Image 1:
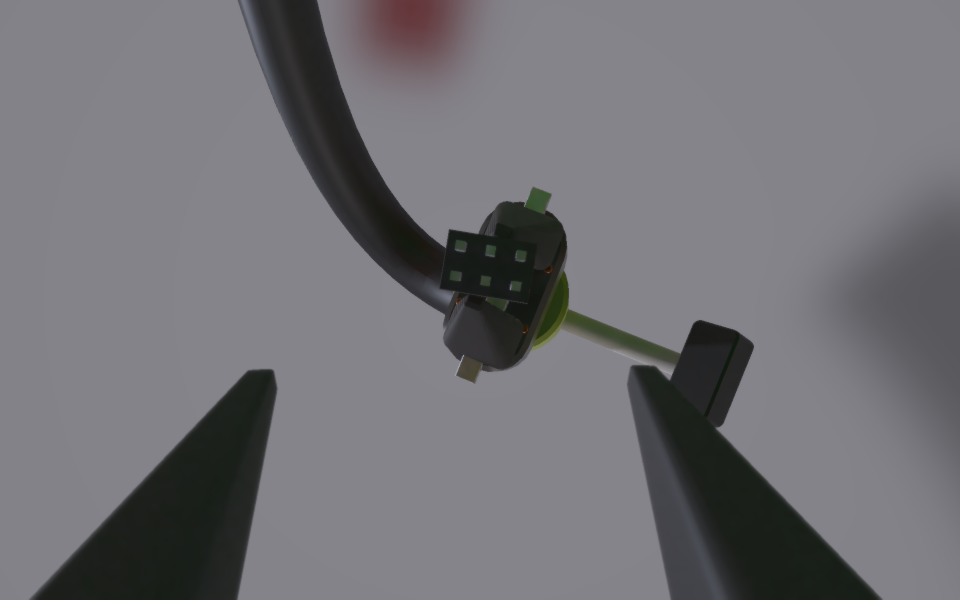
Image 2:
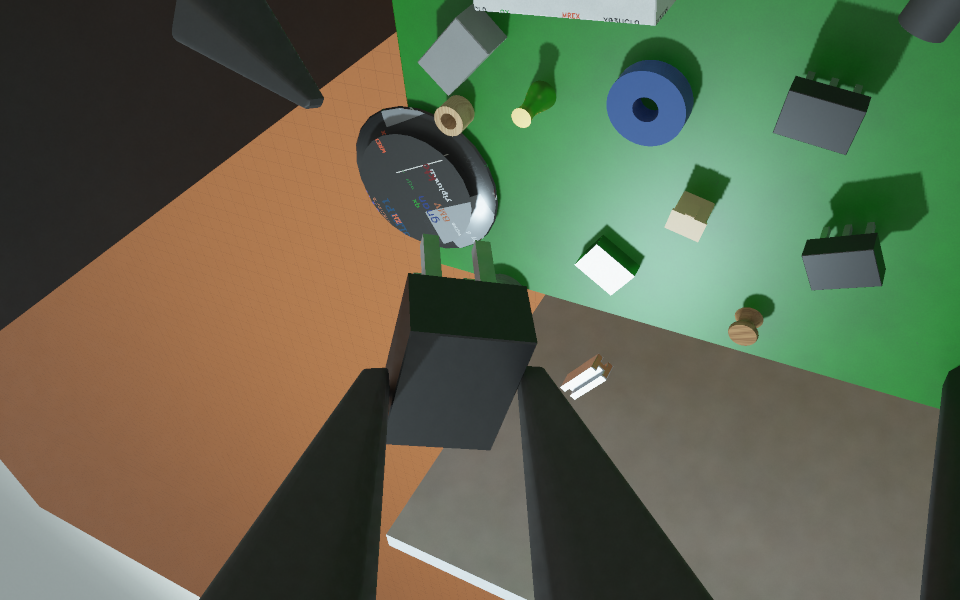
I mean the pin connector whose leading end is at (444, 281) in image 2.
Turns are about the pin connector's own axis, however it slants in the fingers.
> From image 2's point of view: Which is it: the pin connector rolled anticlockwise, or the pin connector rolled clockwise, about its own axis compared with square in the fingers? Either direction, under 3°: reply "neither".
Clockwise
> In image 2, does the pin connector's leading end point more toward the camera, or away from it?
Away
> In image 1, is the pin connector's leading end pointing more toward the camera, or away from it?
Toward
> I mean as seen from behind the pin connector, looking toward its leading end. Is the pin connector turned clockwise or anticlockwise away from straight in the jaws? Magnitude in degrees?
12.7° clockwise
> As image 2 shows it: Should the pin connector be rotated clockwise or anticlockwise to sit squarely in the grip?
Anticlockwise
